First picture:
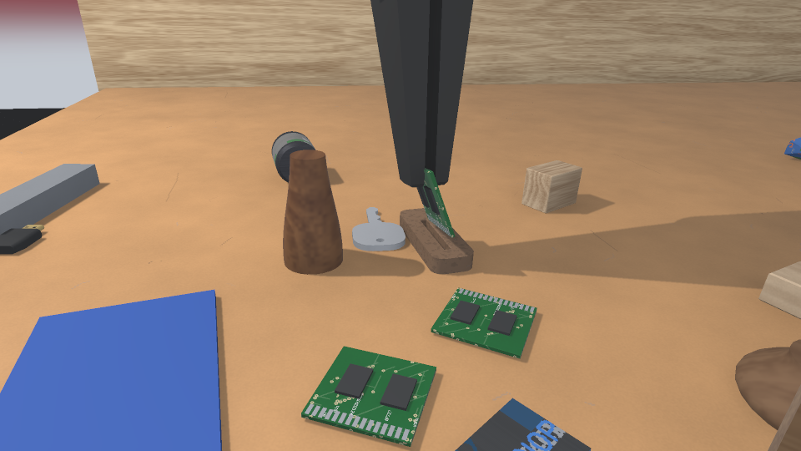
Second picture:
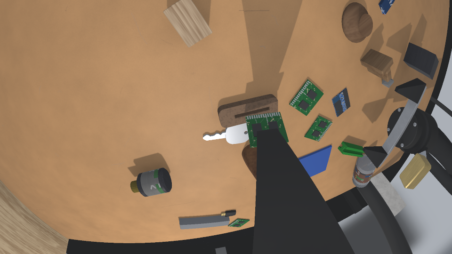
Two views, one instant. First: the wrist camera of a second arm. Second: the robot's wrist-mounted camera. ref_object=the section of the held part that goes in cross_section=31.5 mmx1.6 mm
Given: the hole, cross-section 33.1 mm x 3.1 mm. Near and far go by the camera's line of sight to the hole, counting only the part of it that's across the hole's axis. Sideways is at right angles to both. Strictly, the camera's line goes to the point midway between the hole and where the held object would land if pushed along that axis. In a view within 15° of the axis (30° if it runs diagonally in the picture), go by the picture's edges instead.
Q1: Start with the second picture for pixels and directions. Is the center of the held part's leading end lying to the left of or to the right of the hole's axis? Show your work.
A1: Leading end at [262, 114], hole at [252, 112]
Gap along the axis ≈ 6.1 mm
Pushed straight in, it lands at [260, 110]
Its miss has a component of 7.3 px right
Scale that way ≈ 1.1 px/mm
Offset = 7.3 / 1.1 = 6.6 mm
=> right
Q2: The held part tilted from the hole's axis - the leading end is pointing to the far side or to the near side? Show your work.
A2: Leading end at [262, 114]
10 mm back along its center line: [265, 123]
If it were straight, that would be at [266, 120]
The difference has a component of 2.1 px to the far side
At about 0.88 px/mm, that's 2.1 / 0.88 = 2.4 mm
Its rear end leans asin(2.4 / 10) = 14° that way, so its leading end points to the near side
=> near side
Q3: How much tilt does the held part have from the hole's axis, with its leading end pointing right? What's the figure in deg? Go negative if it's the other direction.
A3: 16
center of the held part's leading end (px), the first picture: [441, 227]
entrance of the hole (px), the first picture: [434, 233]
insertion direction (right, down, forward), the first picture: [-0.02, 0.91, 0.42]
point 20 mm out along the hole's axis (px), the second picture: [260, 125]
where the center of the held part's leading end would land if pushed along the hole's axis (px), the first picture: [440, 239]
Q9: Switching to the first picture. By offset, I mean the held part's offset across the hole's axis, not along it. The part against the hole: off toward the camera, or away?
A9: toward the camera
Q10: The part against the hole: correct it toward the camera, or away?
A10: away
